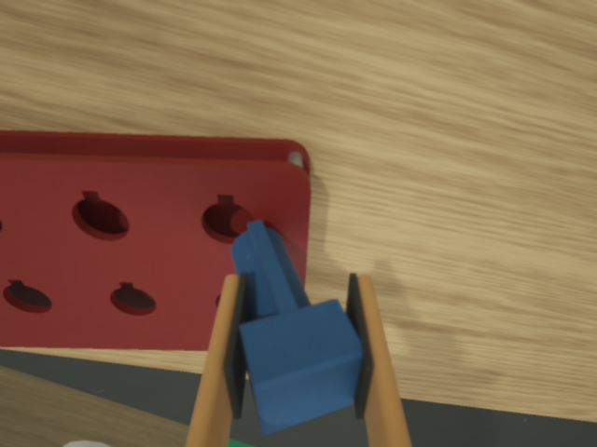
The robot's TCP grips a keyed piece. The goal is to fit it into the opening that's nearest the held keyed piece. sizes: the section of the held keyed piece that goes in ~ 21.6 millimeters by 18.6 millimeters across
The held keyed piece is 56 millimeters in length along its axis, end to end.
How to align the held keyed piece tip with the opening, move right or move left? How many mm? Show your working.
Tip at [256, 247], opening at [228, 224]
Gap along the axis ≈ 4.0 mm
Pushed straight in, it lands at [257, 239]
Its miss has a component of 31.6 px right
Scale that way ≈ 2.83 px/mm
Offset = 31.6 / 2.83 = 11.2 mm
Answer: 11.2 mm left

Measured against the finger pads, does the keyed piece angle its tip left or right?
left

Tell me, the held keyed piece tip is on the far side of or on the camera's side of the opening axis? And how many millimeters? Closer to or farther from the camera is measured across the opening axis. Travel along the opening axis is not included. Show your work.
Tip at [256, 247], opening at [228, 224]
Gap along the axis ≈ 4.0 mm
Pushed straight in, it lands at [257, 239]
Its miss has a component of 10.2 px away from the camera
Scale that way ≈ 2.11 px/mm
Offset = 10.2 / 2.11 = 4.8 mm
Answer: 4.8 mm to the far side

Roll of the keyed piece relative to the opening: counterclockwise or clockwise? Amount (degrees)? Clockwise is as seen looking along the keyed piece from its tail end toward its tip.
2° counterclockwise

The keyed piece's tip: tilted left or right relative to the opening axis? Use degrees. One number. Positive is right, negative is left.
-18

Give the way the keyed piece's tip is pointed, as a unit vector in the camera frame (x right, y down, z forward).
[-0.32, -0.60, 0.73]

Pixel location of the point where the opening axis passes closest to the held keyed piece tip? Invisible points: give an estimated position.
[226, 231]

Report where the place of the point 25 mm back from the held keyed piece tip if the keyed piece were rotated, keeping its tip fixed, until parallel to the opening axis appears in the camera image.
[249, 303]
